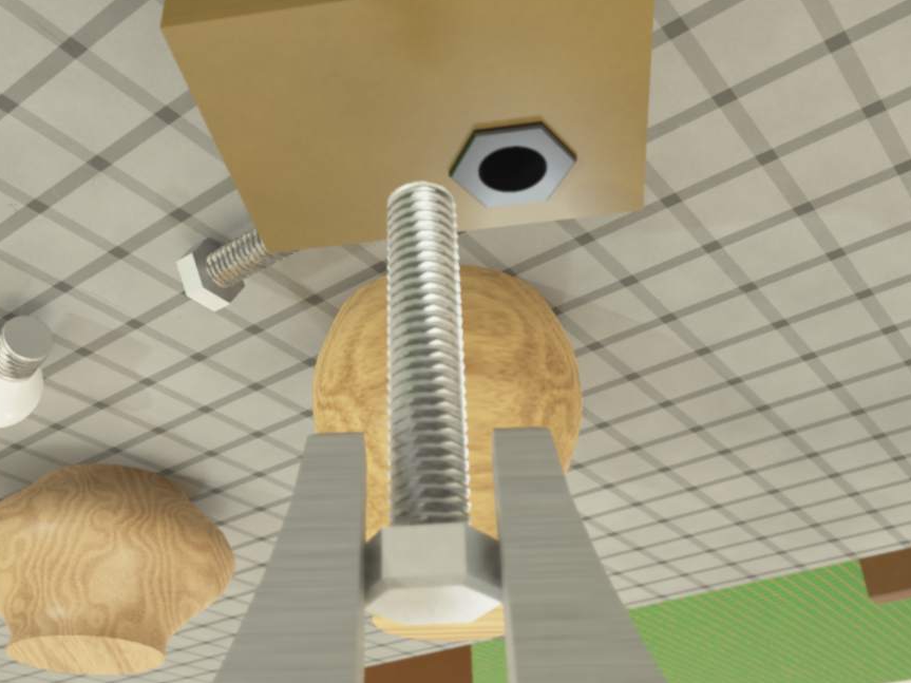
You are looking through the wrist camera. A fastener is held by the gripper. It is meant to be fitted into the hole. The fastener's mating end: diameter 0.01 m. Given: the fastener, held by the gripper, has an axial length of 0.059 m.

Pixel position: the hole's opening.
x=512, y=169
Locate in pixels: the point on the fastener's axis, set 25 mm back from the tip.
x=425, y=349
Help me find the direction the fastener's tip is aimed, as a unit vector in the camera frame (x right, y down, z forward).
[-0.01, -0.85, 0.52]
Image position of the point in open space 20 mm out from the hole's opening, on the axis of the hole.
x=521, y=270
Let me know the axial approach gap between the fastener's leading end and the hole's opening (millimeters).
16
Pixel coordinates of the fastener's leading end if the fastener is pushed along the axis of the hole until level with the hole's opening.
x=419, y=121
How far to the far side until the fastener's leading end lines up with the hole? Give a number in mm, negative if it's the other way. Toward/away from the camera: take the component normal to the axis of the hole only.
+13
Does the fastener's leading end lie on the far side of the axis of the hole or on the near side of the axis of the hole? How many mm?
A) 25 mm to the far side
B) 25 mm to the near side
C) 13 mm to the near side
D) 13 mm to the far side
C
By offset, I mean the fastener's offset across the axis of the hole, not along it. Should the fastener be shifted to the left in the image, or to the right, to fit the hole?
It should be shifted to the right.
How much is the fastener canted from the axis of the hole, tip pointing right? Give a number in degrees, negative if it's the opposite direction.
+0.1
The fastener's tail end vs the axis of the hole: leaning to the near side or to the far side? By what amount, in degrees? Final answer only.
0.0°
